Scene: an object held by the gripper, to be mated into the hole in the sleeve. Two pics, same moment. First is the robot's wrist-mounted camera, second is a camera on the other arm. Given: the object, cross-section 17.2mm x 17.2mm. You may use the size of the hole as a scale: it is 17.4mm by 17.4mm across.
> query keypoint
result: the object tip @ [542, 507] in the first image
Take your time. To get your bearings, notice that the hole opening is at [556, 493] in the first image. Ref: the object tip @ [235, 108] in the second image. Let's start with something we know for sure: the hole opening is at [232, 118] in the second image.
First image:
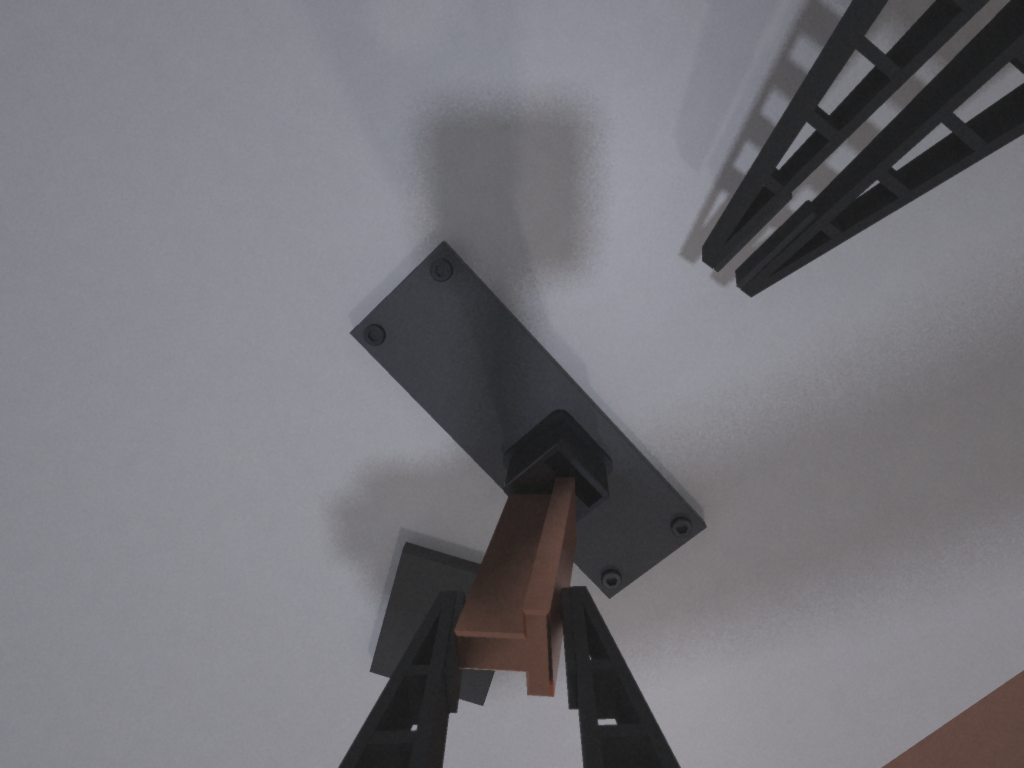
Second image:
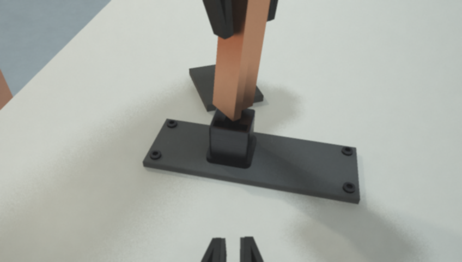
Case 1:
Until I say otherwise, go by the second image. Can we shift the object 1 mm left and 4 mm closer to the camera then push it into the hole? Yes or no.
No. Swing the object's back end 4° left, pivoting on its tip. Turn it 40° counterclockwise, as seen from its back end. Then make that move, and guide it straight in.

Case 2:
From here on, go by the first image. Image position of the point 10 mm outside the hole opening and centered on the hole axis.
[555, 510]

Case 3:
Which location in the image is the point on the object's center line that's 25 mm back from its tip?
[530, 552]

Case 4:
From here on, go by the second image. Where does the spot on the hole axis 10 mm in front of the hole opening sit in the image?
[233, 102]

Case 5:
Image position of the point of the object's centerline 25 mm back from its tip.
[240, 65]

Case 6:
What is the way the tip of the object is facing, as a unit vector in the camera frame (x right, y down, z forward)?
[-0.09, 0.77, 0.63]

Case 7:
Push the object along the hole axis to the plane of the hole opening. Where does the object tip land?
[235, 113]

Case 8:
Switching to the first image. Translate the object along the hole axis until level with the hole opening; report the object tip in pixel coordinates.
[543, 501]
